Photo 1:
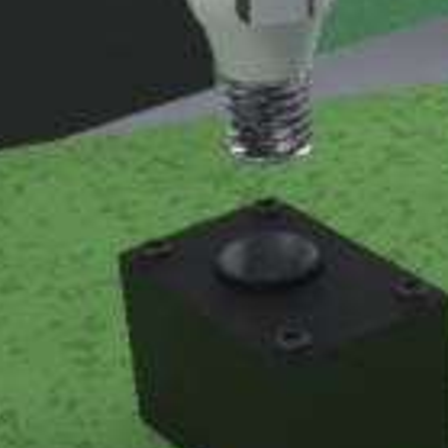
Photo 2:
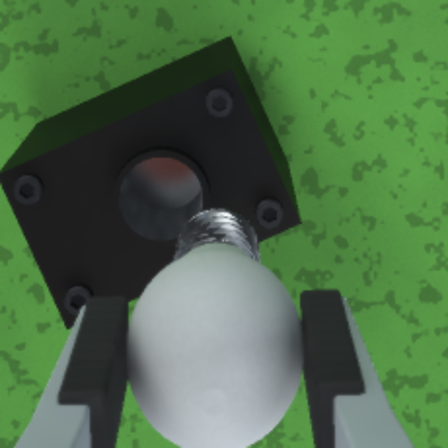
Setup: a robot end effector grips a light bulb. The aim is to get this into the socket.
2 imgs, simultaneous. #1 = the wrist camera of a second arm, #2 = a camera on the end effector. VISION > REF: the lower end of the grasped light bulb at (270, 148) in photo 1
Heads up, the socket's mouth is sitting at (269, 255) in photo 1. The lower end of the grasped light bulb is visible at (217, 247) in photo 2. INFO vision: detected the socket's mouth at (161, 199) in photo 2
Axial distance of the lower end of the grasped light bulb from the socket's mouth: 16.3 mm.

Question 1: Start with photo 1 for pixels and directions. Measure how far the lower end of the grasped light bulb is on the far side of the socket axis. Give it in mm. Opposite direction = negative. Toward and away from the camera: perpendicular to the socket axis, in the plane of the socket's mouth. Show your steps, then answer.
Photo 1: leading end at (270, 148), socket at (269, 255)
Photo 2: leading end at (217, 247), socket at (161, 199)
Let g be the gap along the axis, d the offset away from photo 1's camera, and s the offset to the right in photo 1
s ≈ 1.6 mm
In photo 1 it looks 20.4 mm out along the axis: 0.89 g + 0.46 d = 20.4
In photo 2 it looks 13.1 mm across the axis (right is positive): 1.0 d + 0.05 s = 13.1
Solving: g = 16.2 mm, d = 13.0 mm
=> 13.0

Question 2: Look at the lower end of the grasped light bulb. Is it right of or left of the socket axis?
Right

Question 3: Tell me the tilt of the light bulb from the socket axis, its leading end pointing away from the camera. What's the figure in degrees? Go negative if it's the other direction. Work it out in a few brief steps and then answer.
Leading end at (270, 148)
20 mm back along its center line: (264, 51)
If it were straight, that would be at (264, 51)
The difference has a component of 0.0 px away from the camera
At about 1.8 px/mm, that's 0.0 / 1.8 = 0.0 mm
Its tail end leans asin(0.0 / 20) = 0° that way
=> 0

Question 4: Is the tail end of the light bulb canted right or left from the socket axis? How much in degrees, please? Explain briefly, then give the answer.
Leading end at (270, 148)
20 mm back along its center line: (264, 51)
If it were straight, that would be at (264, 51)
The difference has a component of 0.0 px right
At about 5.33 px/mm, that's 0.0 / 5.33 = 0.0 mm
Its tail end leans asin(0.0 / 20) = 0° that way
=> 0 deg
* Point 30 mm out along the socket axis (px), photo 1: (259, 108)
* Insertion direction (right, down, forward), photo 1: [-0.02, 0.84, 0.54]
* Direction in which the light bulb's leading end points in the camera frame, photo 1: [-0.02, 0.84, 0.54]
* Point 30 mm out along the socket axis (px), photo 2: (148, 262)
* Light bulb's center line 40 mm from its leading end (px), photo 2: (214, 364)
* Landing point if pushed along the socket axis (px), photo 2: (218, 214)
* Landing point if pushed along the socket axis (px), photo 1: (275, 224)
